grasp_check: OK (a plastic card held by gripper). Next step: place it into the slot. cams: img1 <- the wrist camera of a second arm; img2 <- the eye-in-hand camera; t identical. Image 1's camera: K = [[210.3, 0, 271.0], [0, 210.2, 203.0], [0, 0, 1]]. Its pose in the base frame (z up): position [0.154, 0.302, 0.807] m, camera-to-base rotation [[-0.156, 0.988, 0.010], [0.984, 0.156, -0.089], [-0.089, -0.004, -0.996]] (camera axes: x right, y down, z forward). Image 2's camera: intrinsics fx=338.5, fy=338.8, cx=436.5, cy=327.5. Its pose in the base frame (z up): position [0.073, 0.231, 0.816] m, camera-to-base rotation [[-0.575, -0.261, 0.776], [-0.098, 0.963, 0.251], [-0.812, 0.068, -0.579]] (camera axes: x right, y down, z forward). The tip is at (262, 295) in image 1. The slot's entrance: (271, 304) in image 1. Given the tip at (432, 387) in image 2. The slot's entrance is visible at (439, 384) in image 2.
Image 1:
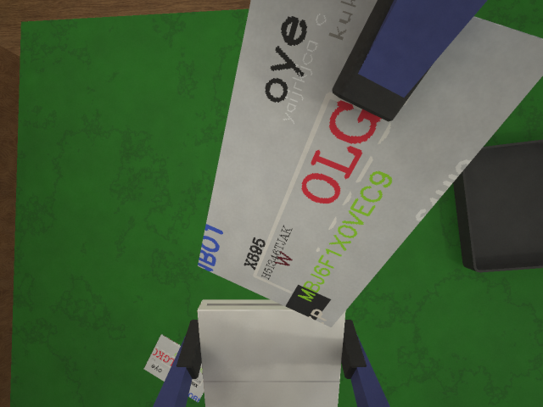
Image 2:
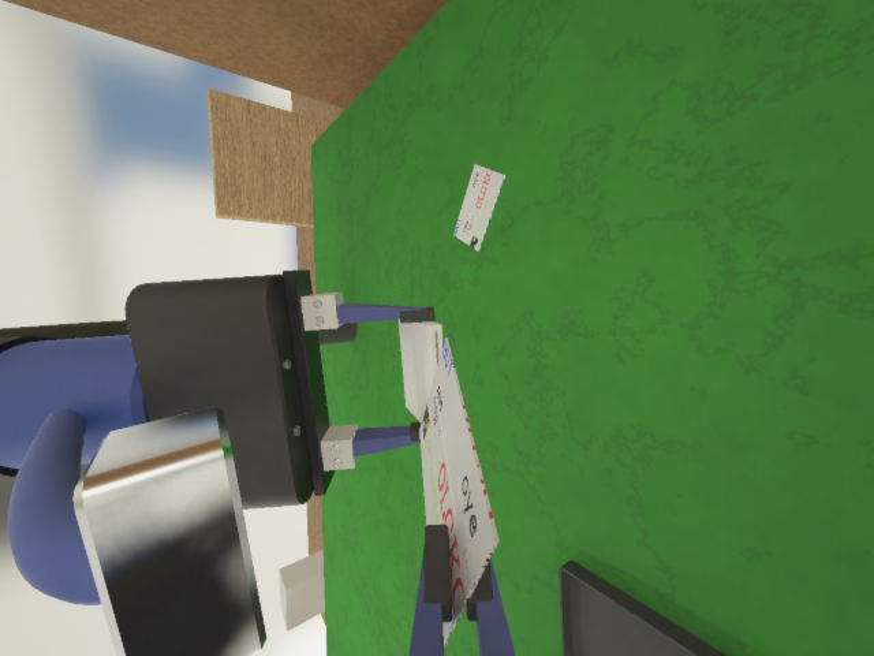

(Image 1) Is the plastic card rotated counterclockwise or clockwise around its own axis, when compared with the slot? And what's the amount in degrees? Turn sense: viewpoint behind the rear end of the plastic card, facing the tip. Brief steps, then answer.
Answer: Across its tip, its midline runs from (201, 267) to (327, 325)
Matched to the slot, that would run from (194, 278) to (326, 311)
So it's rolled about 12° clockwise
=> clockwise, 12°

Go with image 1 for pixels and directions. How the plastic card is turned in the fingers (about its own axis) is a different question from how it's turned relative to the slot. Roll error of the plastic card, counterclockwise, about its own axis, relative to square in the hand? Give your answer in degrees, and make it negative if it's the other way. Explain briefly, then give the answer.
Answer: Across its tip, its midline runs from (201, 267) to (327, 325)
Square in the fingers, that would run from (192, 282) to (325, 306)
So it's rolled about 16° clockwise
=> -16

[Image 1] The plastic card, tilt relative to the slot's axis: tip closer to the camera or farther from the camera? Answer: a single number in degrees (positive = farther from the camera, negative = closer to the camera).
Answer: 19

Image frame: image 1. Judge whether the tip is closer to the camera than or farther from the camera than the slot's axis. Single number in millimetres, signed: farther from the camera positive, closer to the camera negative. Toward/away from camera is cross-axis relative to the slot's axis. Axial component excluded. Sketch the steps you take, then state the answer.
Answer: Image 1: tip at (262, 295), slot at (271, 304)
Image 2: tip at (432, 387), slot at (439, 384)
Let g be the gap along the axis, d the offset away from image 1's camera, and s the offset to the right in image 1
s ≈ -3.4 mm
In image 1 it looks 3.1 mm out along the axis: 0.79 g + 0.61 d + 0.01 s = 3.1
In image 2 it looks 3.0 mm across the axis (down is positive): -0.7 d + 0.72 s = 3.0
Solving: g = 10.0 mm, d = -7.8 mm
=> -7.8

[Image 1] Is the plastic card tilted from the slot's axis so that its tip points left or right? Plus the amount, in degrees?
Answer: left, 17°

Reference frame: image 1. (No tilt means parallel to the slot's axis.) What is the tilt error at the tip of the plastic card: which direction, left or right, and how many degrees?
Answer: Left, 17°
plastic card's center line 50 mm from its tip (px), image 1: (318, 177)
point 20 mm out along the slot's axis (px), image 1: (271, 260)
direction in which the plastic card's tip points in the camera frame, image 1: [-0.31, 0.82, 0.49]
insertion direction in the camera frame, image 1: [0.00, 0.98, 0.21]
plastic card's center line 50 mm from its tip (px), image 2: (445, 480)
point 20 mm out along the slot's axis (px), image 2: (457, 397)
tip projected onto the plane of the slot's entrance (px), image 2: (424, 381)
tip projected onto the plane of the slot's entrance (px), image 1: (263, 318)

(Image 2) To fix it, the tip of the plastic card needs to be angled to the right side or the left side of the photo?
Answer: It needs to be angled to the left side.

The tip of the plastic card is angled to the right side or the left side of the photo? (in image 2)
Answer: It is angled to the right side.
